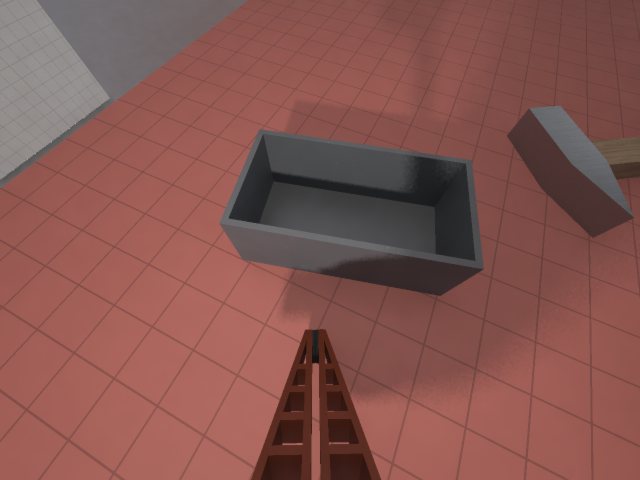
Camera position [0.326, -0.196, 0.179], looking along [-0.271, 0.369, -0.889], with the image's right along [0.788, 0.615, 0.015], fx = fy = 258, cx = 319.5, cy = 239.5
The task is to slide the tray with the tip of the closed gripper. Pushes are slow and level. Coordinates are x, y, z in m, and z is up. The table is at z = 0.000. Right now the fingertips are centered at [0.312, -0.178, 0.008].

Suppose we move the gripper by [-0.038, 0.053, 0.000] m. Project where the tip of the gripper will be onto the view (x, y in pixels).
[320, 241]

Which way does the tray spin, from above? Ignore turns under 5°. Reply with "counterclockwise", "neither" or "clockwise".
clockwise

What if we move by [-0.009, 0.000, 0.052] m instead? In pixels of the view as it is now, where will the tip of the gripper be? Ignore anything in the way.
[299, 305]

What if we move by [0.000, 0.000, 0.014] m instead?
[315, 330]
